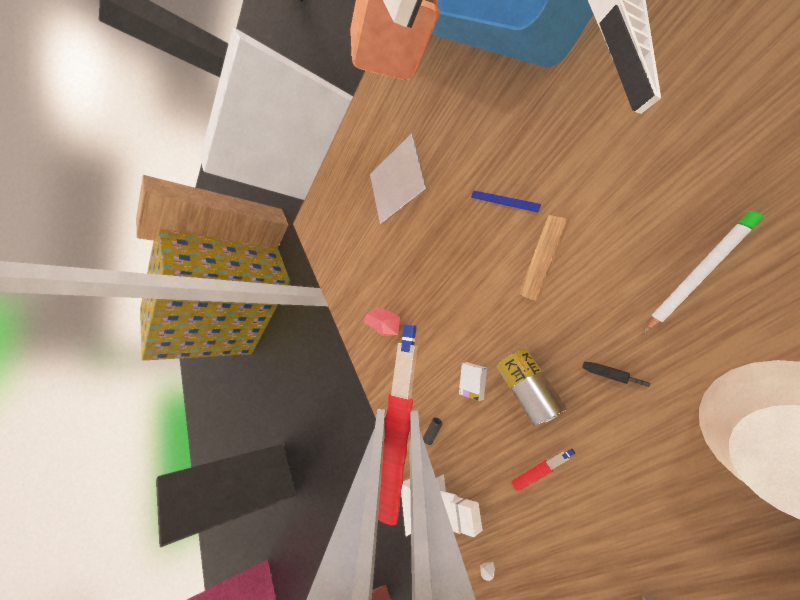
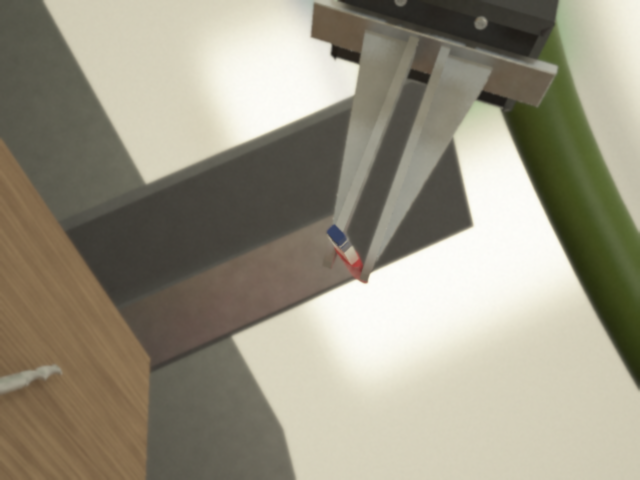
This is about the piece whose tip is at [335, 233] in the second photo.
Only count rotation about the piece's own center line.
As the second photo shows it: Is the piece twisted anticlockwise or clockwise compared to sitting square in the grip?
Clockwise
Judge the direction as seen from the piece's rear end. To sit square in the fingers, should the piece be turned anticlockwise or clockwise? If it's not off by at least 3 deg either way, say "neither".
Clockwise
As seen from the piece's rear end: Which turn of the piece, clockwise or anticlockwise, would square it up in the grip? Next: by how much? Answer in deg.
Clockwise, 28 deg
